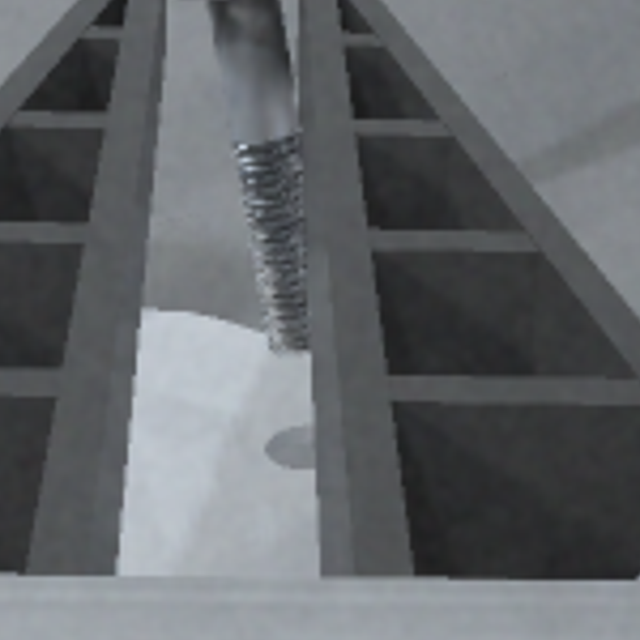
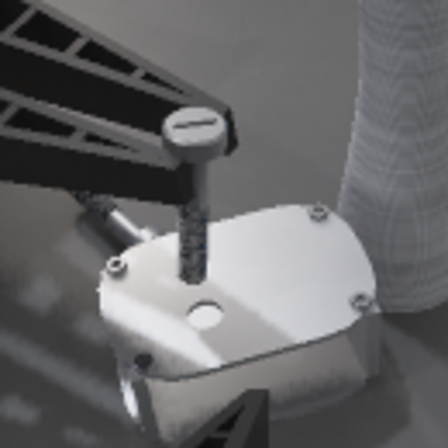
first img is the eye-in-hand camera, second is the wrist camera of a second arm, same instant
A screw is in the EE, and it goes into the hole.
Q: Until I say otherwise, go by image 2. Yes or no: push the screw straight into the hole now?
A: No. Swing the screw's back end 7.1 degrees left and 2.5 degrees towards the camera, pivoting on its leading end. Move the screw 1.2 mm right and 1.0 mm towards the camera. Then push it straight in.
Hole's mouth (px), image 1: [308, 446]
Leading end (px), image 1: [303, 342]
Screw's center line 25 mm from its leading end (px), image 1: [253, 54]
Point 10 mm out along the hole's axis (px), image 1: [302, 339]
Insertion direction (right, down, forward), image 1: [0.04, 0.96, 0.27]
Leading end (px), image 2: [192, 275]
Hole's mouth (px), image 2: [204, 314]
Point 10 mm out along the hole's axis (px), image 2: [199, 279]
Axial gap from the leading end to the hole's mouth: 10.5 mm
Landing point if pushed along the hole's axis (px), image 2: [198, 311]
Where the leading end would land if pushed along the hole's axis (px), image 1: [309, 456]
